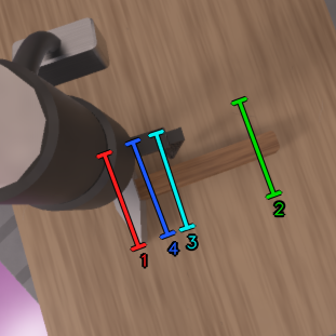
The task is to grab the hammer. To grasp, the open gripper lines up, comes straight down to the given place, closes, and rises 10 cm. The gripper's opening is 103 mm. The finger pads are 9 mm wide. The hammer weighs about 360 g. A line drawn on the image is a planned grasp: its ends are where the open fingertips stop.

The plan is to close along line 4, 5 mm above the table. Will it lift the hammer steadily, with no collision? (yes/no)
yes
